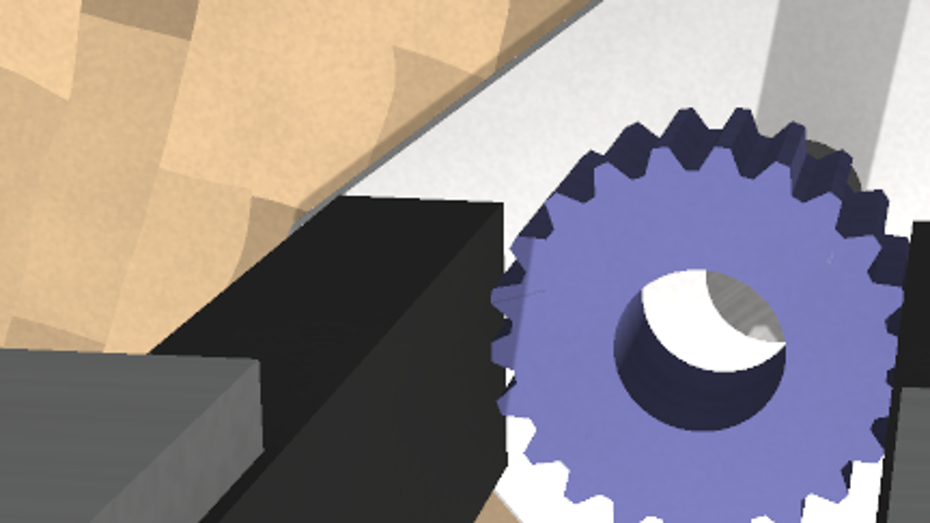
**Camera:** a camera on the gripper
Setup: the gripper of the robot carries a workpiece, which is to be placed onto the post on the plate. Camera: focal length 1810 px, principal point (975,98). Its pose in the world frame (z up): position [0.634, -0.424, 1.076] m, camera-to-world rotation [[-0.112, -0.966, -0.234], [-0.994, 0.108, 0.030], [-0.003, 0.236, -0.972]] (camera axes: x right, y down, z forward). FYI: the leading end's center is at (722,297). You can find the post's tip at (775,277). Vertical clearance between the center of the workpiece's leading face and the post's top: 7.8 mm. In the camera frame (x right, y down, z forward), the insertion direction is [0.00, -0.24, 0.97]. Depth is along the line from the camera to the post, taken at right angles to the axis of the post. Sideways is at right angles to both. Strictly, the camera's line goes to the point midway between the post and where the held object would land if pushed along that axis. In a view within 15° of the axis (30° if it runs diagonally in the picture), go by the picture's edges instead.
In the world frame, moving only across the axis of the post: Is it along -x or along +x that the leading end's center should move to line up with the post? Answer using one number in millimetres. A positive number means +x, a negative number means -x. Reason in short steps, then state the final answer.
Move right ≈ 3.9 mm, along [-0.46, -0.89, 0.00]
Move farther from the camera ≈ -0.6 mm, along [-0.89, 0.46, 0.00]
x: 3.9 × -0.46 + -0.6 × -0.89 = -1.3 mm
Answer: -1.3
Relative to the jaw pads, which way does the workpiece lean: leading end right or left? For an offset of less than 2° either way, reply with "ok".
ok
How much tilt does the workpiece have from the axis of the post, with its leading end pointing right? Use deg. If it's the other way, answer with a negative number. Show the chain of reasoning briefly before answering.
Leading end at (722,297)
10 mm back along its center line: (705,338)
If it were straight, that would be at (705,338)
The difference has a component of 0.0 px right
At about 12.14 px/mm, that's 0.0 / 12.14 = 0.0 mm
Its back end leans asin(0.0 / 10) = 0° that way
Answer: 0
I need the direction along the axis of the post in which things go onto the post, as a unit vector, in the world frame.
[0.00, 0.00, -1.00]
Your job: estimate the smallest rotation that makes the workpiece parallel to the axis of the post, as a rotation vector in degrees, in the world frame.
[0, 0, 0]
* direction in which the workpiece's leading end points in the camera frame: [0.00, -0.24, 0.97]
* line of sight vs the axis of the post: 20°
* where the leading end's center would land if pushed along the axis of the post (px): (733,268)
